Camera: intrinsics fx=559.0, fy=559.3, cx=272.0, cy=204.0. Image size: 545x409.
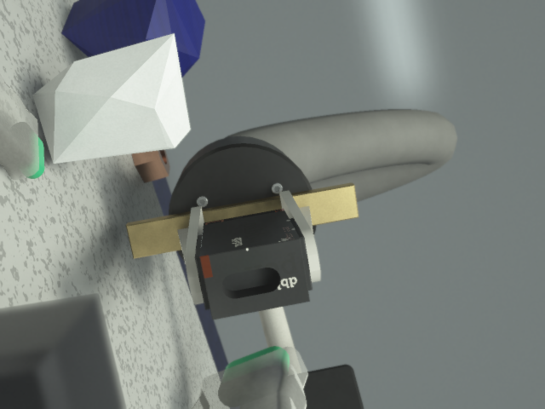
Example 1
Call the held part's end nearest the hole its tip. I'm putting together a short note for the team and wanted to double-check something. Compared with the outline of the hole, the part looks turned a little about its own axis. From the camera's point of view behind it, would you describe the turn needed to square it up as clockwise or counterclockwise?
Clockwise
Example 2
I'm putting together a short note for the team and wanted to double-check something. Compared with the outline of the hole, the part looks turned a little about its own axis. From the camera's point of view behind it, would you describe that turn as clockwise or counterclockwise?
Counterclockwise
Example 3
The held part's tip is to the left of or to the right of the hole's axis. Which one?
left
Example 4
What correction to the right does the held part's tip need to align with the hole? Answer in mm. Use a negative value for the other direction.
+2
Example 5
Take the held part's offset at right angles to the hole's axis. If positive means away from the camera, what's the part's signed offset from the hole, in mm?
+7 mm
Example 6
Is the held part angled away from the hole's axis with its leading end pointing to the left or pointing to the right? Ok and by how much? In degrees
10 degrees right
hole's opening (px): [251, 283]
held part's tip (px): [257, 364]
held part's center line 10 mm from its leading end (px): [252, 386]
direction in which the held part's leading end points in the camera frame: [0.08, -0.21, 0.98]
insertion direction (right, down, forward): [-0.09, -0.20, 0.98]
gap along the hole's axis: 38 mm
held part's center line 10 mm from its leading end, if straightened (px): [260, 386]
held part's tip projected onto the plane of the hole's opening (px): [248, 305]
